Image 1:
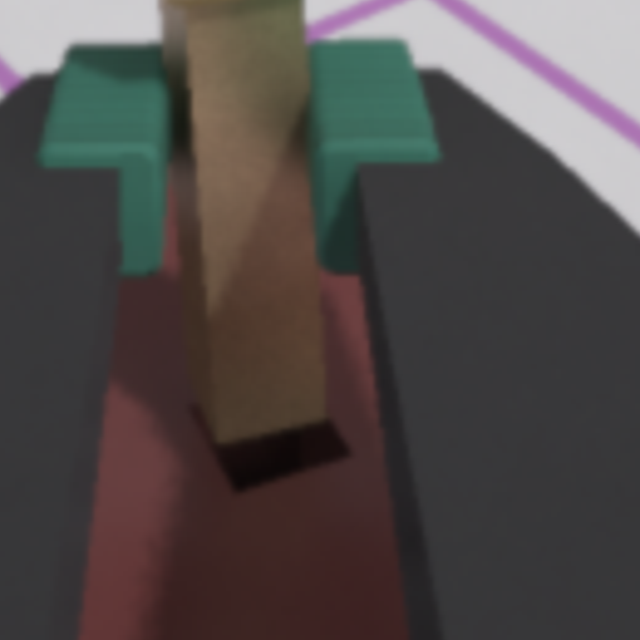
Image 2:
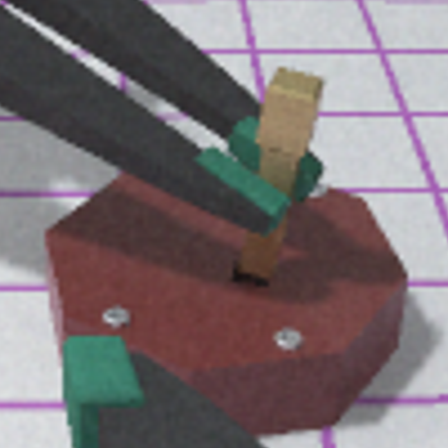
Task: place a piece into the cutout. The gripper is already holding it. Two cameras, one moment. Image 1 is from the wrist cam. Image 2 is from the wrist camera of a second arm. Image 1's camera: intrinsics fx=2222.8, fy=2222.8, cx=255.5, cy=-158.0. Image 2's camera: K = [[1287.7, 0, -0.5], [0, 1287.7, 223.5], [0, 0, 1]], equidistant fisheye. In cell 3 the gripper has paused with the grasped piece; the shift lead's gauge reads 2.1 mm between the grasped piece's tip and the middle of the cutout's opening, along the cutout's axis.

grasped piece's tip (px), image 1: (256, 397)
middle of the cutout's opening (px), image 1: (269, 431)
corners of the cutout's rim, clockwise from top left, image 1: (187, 407), (301, 371), (353, 455), (235, 494)
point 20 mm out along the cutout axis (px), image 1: (268, 194)
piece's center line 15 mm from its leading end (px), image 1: (243, 204)
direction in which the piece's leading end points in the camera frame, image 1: [0.05, 0.91, 0.40]
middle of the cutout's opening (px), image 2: (252, 273)
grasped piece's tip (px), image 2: (258, 265)
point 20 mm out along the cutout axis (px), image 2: (256, 197)
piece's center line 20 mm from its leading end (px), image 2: (274, 190)
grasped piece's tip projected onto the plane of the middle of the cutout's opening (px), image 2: (257, 273)
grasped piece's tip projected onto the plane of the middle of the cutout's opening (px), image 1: (256, 420)
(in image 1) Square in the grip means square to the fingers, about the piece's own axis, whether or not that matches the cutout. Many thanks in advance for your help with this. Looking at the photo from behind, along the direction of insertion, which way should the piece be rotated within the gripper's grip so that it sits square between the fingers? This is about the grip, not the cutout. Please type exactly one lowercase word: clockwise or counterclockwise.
clockwise
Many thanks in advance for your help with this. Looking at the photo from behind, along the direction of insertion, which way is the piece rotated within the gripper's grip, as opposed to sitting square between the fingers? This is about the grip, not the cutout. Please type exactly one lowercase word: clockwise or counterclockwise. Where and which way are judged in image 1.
counterclockwise
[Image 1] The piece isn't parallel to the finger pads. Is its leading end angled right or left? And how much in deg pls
3 degrees right
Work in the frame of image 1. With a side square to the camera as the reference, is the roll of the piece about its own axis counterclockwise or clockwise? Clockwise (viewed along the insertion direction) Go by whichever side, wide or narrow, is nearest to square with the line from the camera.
counterclockwise
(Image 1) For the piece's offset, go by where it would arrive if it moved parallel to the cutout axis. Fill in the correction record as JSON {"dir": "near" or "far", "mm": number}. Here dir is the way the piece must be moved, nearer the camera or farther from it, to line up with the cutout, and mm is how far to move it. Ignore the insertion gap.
{"dir": "near", "mm": 1}
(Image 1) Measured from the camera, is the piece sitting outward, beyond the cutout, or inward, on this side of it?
Outward
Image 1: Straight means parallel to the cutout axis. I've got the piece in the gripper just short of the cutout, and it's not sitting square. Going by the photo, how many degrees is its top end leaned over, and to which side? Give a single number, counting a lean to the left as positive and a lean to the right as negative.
3°
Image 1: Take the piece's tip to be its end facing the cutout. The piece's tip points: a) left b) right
b
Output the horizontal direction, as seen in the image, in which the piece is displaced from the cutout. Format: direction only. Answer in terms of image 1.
left
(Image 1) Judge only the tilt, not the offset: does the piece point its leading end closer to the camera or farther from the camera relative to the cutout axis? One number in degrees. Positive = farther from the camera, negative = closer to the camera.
-7
